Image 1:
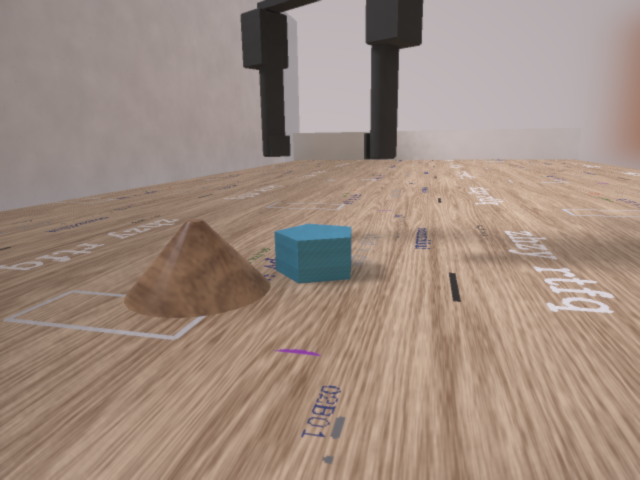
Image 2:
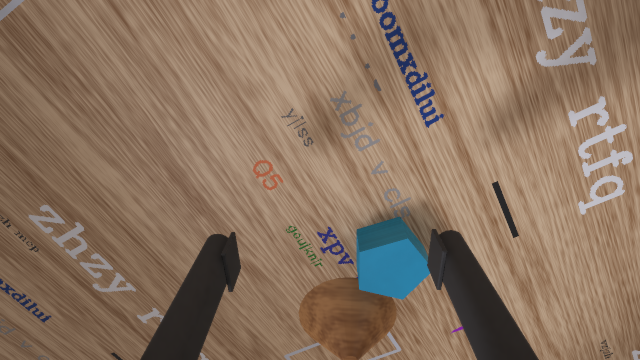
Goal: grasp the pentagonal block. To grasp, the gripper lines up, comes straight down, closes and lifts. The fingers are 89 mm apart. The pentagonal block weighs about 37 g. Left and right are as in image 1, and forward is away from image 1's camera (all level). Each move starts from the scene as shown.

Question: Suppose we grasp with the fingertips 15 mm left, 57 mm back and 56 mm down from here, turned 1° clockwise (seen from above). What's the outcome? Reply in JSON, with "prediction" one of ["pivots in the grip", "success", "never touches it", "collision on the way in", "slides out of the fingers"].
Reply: {"prediction": "success"}

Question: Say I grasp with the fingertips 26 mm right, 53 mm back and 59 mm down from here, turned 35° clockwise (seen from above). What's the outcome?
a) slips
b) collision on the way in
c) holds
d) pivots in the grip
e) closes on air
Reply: a

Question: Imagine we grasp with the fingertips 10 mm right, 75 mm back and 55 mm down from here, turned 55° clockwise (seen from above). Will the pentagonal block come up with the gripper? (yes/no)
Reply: yes

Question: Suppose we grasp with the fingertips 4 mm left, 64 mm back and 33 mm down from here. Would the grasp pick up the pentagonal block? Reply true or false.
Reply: false

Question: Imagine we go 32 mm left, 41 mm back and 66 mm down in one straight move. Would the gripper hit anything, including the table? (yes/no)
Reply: yes

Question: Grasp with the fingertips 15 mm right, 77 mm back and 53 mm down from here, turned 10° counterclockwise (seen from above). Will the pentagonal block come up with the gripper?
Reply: No.

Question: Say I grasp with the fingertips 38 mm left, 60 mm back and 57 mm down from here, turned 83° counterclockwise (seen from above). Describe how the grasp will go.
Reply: A finger hits the cone on the way in.
